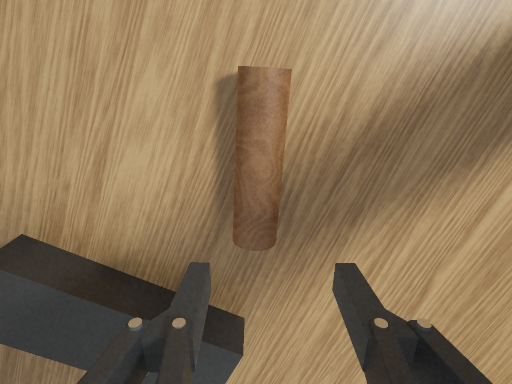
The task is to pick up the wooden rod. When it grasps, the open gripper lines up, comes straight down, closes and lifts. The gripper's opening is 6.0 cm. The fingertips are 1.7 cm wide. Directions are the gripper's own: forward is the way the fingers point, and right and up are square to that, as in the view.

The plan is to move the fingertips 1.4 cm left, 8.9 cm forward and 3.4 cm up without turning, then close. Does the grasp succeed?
Yes
